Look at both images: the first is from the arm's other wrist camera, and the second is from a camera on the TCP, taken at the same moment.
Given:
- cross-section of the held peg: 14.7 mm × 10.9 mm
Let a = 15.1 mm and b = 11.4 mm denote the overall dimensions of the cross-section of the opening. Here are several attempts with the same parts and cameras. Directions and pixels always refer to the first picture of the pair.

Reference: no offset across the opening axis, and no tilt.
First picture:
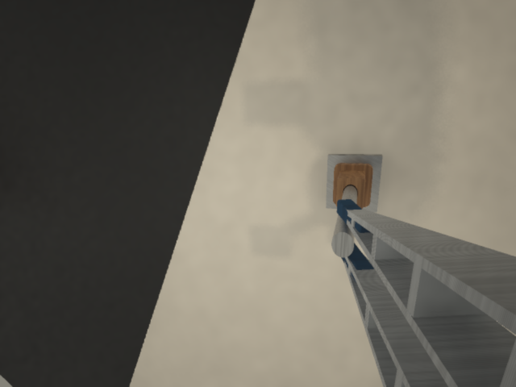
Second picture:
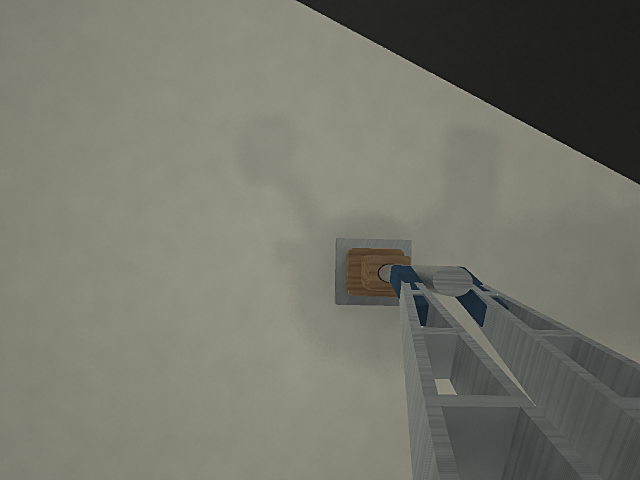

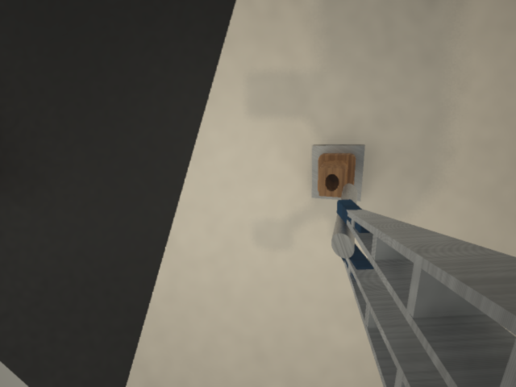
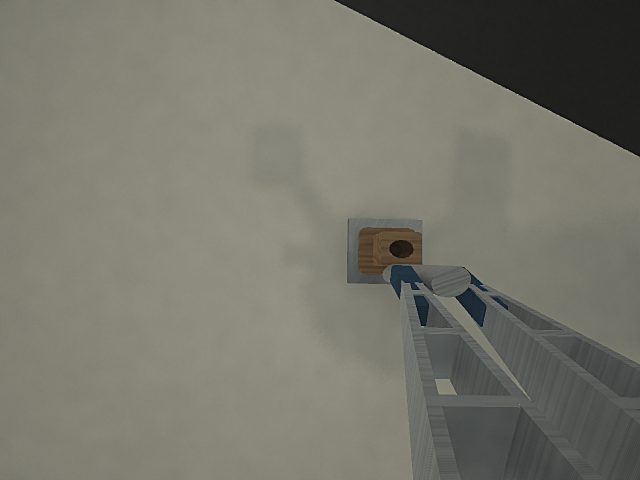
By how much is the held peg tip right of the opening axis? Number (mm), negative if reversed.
15.8
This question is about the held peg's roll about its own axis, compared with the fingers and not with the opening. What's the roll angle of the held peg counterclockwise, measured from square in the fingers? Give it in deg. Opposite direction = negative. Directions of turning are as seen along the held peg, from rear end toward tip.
20
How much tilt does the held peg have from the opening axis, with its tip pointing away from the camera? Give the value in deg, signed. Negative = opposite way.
0
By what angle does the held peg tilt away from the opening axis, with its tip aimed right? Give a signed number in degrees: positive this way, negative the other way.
0
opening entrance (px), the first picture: (331, 182)
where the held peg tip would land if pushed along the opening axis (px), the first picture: (350, 190)

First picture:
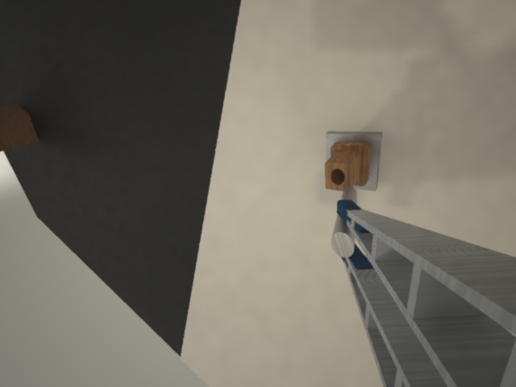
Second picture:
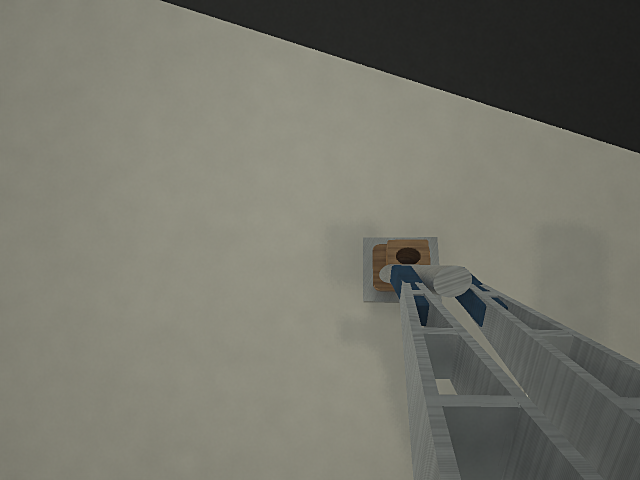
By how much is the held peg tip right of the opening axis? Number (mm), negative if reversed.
16.0
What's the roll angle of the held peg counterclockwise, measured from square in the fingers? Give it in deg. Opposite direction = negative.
20
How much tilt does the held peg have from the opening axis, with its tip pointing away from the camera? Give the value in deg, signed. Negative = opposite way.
16
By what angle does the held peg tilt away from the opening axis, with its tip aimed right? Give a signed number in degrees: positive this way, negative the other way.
-5
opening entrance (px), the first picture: (337, 177)
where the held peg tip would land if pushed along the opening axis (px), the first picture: (351, 191)

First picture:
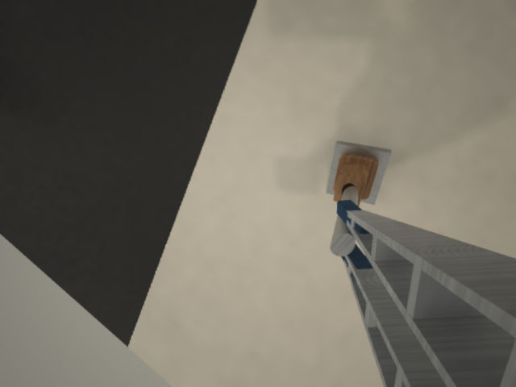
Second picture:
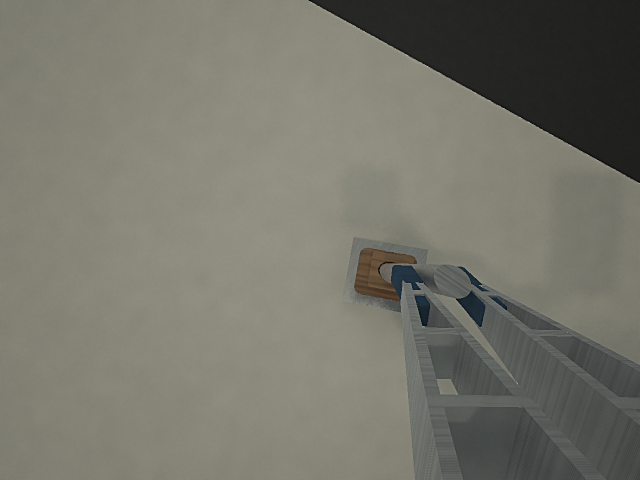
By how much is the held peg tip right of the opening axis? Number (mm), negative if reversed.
1.7
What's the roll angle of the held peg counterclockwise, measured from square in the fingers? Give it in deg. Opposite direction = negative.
-32
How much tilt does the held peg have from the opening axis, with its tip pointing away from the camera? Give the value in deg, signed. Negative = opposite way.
12
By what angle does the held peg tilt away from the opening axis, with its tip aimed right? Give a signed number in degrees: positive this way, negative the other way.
-3
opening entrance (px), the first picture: (348, 191)
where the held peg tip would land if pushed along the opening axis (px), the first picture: (350, 191)

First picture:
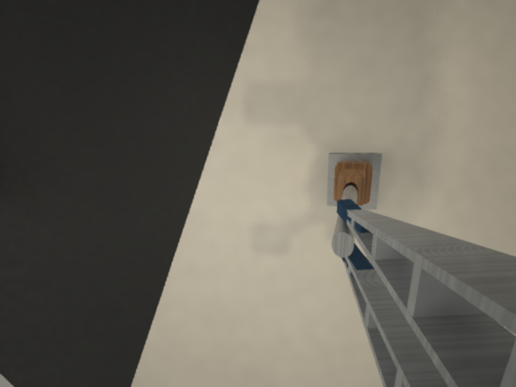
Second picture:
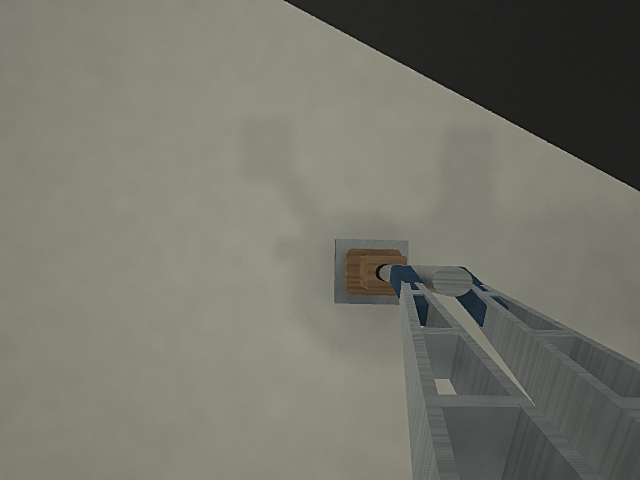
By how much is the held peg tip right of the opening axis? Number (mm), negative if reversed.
0.0
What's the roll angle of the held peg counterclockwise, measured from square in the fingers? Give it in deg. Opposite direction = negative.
0
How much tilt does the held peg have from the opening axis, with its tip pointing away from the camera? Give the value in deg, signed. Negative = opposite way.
0
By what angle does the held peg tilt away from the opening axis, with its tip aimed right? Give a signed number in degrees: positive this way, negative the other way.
0
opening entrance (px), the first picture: (350, 190)
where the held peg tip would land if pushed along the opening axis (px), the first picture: (350, 190)

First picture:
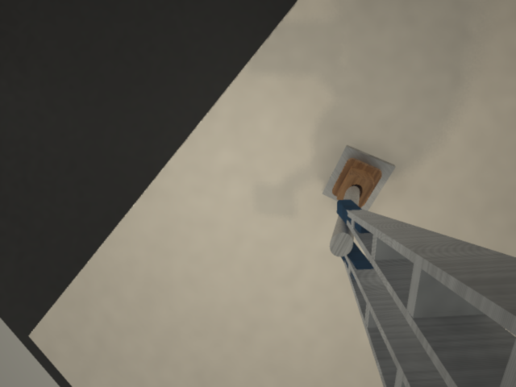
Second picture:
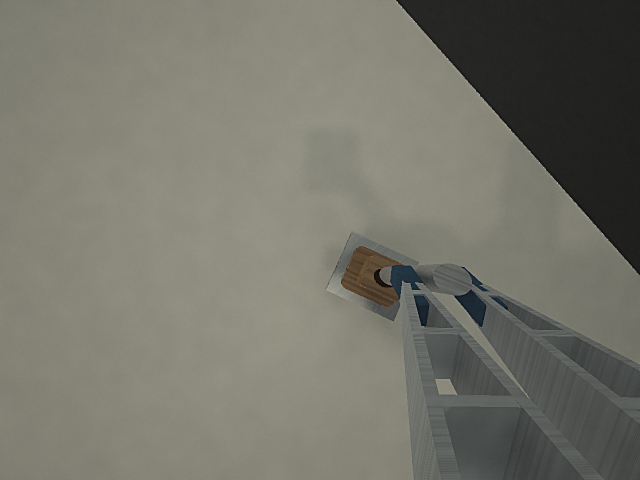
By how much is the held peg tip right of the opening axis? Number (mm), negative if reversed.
-1.6
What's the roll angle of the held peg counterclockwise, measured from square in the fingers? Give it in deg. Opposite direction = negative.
-20
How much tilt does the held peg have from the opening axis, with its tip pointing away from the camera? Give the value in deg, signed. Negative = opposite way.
2
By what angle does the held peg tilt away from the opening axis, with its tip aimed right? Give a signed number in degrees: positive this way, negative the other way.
1
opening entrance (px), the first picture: (354, 192)
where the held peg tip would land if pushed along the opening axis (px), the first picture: (352, 190)
